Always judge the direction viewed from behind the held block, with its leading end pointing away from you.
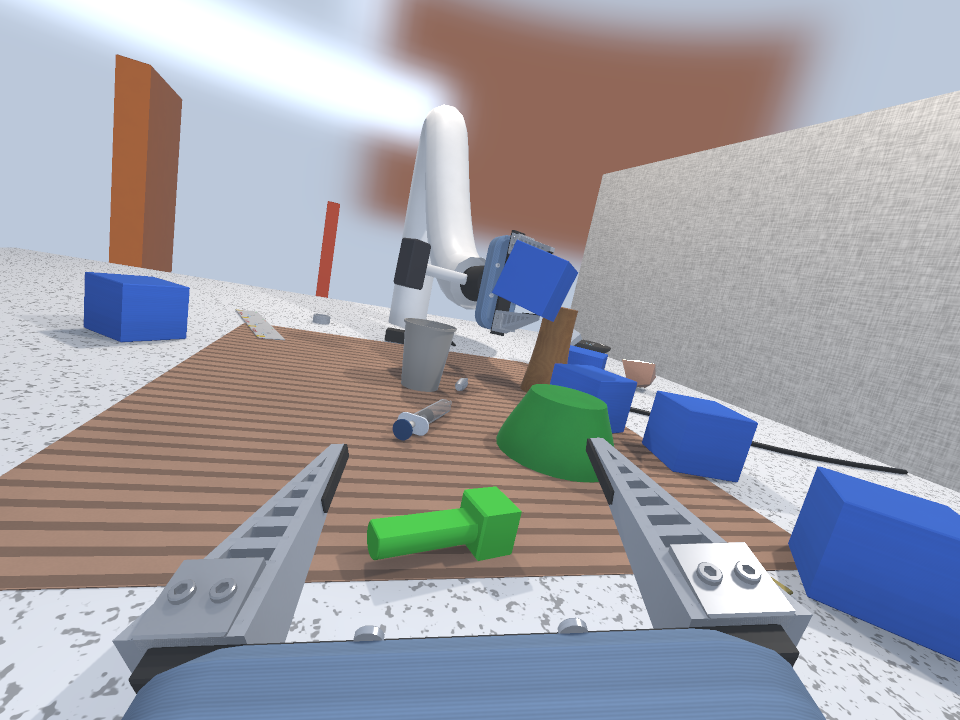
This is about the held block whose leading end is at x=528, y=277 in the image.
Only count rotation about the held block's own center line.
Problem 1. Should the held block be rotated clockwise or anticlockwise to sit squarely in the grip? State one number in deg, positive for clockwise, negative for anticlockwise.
15
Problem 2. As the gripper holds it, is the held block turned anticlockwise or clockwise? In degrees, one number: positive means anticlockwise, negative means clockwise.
15
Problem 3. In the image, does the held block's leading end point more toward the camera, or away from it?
Toward
